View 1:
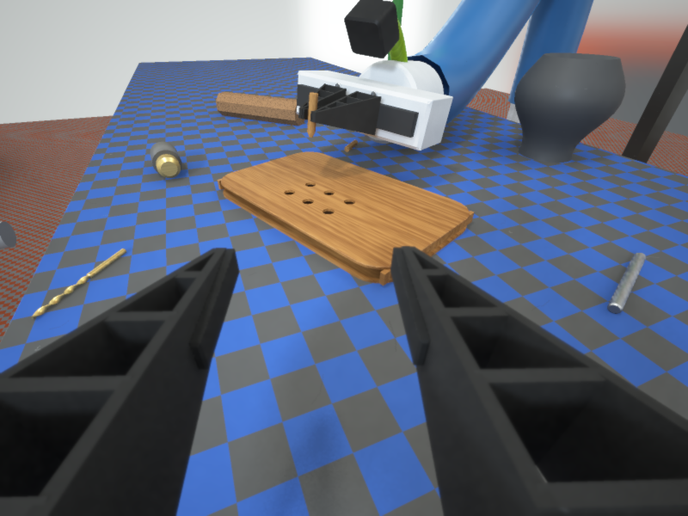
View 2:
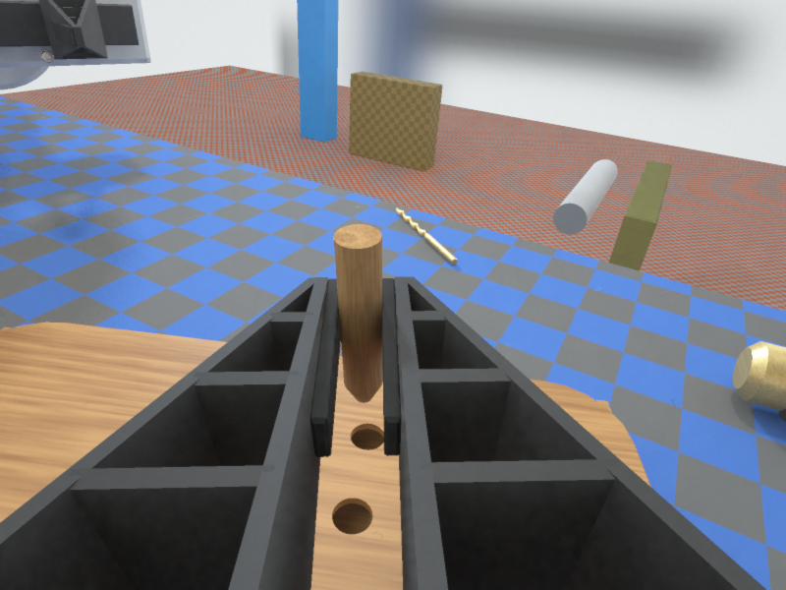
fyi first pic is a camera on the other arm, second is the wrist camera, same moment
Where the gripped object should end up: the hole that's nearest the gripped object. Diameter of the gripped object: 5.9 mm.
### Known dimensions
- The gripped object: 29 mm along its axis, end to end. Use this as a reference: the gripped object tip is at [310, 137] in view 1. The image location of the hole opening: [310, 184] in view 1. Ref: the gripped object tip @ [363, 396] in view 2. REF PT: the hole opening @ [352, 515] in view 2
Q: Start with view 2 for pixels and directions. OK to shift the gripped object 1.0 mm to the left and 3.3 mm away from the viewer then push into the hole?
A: No. Swing the gripped object's rear end 4° to the right and 5° away from the viewer, pivoting on its tip. Then make that move, and slide it straight in.
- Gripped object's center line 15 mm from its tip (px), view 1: [312, 114]
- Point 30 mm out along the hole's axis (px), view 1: [309, 145]
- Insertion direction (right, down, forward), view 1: [-0.01, 0.81, 0.59]
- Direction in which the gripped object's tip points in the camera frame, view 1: [-0.11, 0.82, 0.56]
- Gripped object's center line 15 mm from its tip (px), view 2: [361, 322]
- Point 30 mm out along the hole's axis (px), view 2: [357, 404]
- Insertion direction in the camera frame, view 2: [-0.07, 0.85, 0.53]
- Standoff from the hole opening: 35.0 mm
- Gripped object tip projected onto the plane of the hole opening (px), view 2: [356, 531]
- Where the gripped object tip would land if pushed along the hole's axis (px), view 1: [312, 182]
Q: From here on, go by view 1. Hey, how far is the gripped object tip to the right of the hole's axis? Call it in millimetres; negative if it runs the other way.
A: 1.5
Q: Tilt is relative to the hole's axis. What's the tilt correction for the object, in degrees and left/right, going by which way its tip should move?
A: 6° right
